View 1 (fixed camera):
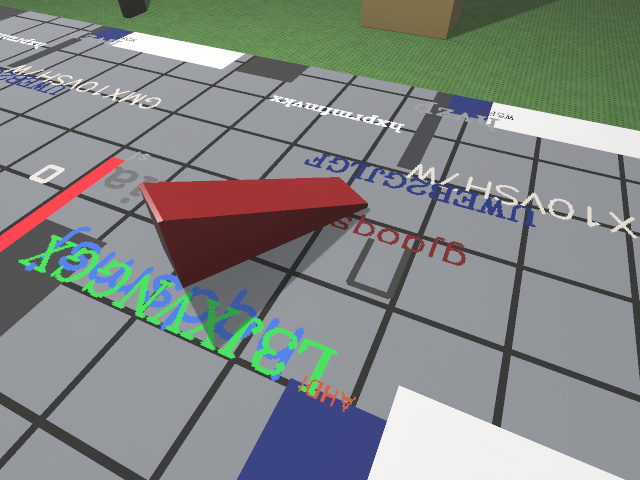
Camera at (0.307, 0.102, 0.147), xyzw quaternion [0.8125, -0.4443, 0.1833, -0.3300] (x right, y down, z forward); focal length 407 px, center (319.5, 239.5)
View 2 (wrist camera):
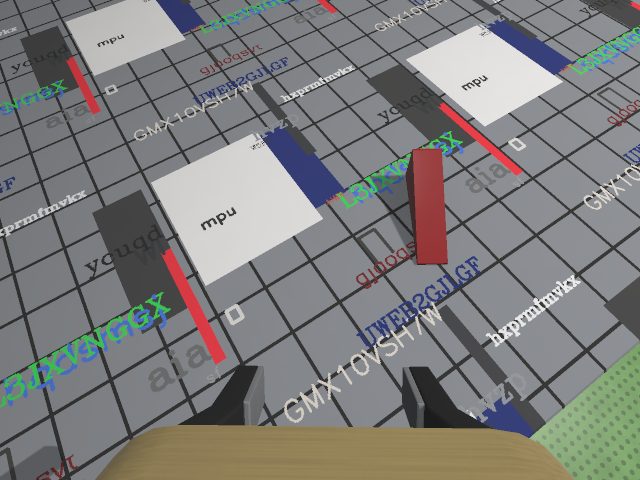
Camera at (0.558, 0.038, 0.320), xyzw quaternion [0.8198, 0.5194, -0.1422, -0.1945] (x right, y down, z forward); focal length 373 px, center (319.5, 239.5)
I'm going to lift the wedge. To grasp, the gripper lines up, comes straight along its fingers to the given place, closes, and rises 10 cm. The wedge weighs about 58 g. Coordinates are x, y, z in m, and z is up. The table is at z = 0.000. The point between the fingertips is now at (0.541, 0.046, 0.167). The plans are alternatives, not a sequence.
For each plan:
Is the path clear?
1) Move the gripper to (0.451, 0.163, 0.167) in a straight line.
Yes.
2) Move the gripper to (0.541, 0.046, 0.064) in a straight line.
Yes.
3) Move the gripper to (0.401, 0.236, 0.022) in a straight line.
No.
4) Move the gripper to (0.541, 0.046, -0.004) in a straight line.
No.
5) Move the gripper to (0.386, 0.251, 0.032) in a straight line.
No.
